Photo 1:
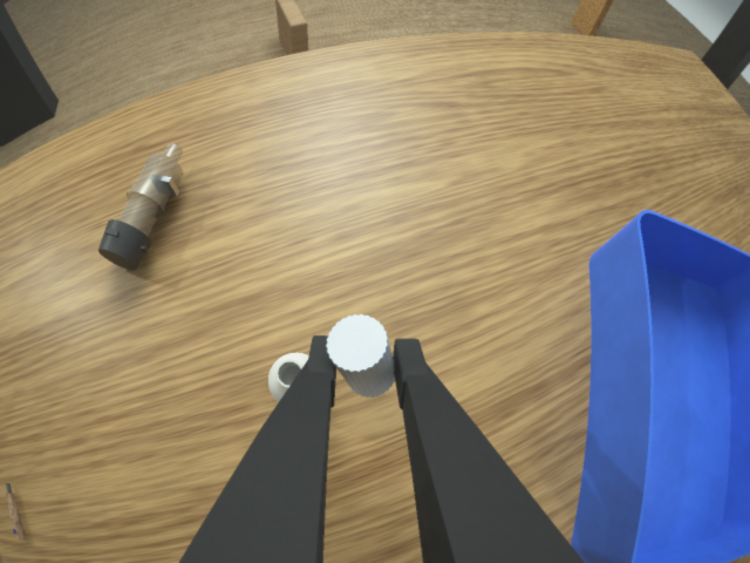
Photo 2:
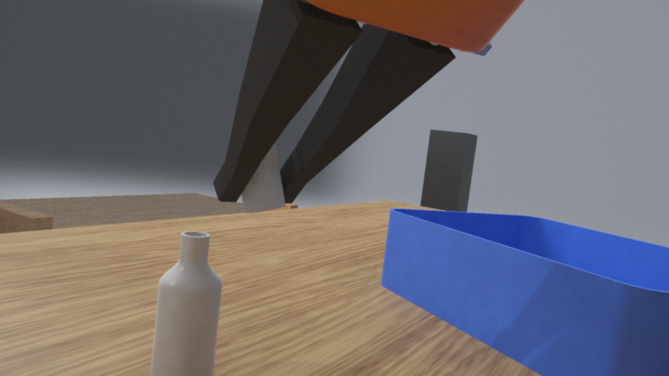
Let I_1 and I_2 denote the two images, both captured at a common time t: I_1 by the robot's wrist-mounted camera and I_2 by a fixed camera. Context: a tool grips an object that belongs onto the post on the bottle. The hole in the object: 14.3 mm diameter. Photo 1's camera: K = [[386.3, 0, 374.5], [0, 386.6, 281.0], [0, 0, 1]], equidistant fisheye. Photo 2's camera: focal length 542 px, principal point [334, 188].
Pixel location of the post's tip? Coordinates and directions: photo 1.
[289, 373]

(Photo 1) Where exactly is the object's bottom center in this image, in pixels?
[371, 373]

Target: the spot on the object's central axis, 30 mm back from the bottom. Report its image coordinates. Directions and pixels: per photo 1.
[357, 344]

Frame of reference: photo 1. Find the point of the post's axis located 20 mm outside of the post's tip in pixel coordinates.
[282, 365]

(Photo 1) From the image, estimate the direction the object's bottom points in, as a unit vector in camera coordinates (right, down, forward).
[0.13, 0.53, 0.84]

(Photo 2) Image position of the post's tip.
[195, 234]

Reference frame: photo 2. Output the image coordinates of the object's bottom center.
[265, 208]

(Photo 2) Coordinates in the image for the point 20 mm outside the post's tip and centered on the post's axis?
[200, 189]

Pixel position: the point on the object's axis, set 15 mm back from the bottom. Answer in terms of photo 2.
[259, 178]

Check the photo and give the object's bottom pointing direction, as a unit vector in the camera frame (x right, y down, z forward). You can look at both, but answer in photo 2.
[0.16, 0.98, 0.08]

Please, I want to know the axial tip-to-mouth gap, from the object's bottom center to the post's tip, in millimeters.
12.0 mm

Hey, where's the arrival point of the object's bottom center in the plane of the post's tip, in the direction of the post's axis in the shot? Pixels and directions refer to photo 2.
[262, 233]

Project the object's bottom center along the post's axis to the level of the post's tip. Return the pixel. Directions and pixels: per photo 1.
[369, 377]

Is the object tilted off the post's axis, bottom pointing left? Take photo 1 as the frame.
no

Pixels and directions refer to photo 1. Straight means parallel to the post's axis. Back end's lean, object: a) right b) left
b

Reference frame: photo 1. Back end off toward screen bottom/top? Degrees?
Toward screen top, 10°

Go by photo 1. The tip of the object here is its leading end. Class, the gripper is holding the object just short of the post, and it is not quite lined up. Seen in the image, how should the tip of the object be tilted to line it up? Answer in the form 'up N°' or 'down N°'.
up 10°

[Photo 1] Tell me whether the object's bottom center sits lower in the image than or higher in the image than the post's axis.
lower

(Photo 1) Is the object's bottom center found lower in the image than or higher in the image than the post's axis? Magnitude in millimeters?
lower, 0.8 mm

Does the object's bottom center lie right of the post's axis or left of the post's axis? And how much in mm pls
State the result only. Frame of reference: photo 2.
right, 30.1 mm
